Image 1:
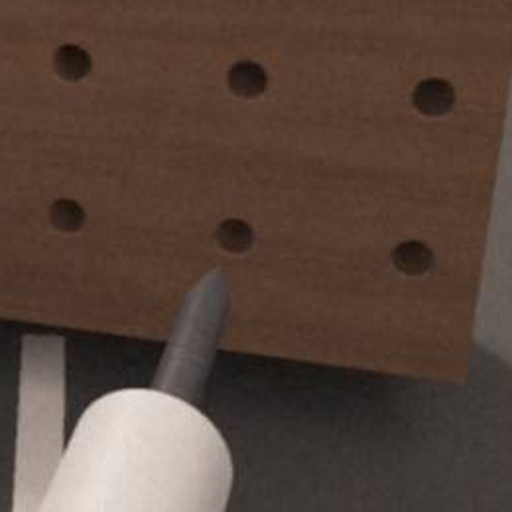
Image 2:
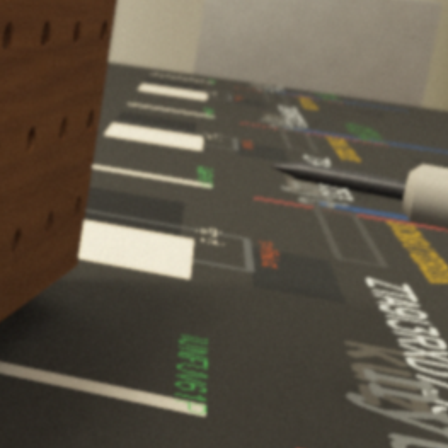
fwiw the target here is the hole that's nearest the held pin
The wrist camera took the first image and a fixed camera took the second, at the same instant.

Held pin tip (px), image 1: (219, 269)
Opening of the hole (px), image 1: (246, 81)
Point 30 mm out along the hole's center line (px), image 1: (231, 184)
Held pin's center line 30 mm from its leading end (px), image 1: (153, 454)
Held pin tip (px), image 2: (272, 165)
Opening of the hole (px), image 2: (63, 129)
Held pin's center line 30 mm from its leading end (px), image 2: (414, 193)
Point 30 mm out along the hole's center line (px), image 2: (185, 152)
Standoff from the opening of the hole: 49.6 mm
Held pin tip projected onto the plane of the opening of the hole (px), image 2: (63, 127)
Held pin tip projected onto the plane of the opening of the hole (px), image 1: (247, 77)

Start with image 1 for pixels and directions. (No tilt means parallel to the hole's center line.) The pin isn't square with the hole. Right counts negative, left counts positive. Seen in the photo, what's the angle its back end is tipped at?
6°

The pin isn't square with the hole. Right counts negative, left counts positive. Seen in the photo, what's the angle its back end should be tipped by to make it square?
-6°

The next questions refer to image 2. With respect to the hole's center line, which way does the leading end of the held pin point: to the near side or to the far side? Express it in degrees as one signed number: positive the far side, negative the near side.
6

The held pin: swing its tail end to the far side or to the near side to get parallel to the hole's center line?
Far side
